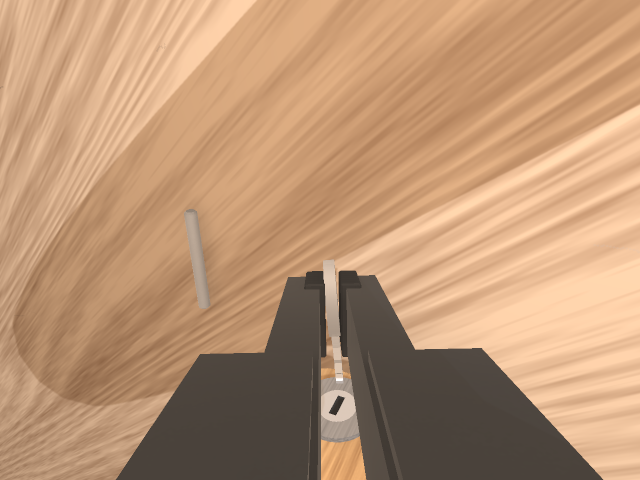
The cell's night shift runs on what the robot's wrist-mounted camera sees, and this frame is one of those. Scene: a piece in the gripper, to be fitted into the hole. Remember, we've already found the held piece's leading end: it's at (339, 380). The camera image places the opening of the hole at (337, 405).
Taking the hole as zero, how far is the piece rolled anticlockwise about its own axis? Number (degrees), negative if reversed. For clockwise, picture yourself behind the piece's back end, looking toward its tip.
+26
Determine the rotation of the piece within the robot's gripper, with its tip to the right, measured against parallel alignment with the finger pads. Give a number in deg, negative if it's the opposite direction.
+4
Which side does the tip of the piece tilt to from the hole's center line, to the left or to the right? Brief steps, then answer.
Tip at (339, 380)
30 mm back along its center line: (333, 314)
If it were straight, that would be at (337, 315)
The difference has a component of 4.0 px to the left
At about 2.98 px/mm, that's 4.0 / 2.98 = 1.3 mm
Its back end leans asin(1.3 / 30) = 2° that way, so its tip points to the right
Final answer: right
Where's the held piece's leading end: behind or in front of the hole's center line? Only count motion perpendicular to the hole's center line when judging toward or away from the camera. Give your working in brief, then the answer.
Tip at (339, 380), hole at (337, 405)
Gap along the axis ≈ 9.1 mm
Pushed straight in, it lands at (340, 398)
Its miss has a component of 6.7 px away from the viewer
Scale that way ≈ 2.14 px/mm
Offset = 6.7 / 2.14 = 3.1 mm
Final answer: behind
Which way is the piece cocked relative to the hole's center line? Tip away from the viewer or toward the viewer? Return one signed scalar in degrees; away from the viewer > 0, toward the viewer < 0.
-1
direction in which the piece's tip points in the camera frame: [0.09, 0.89, 0.44]
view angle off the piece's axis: 45°
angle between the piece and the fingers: 73°
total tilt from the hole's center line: 3°
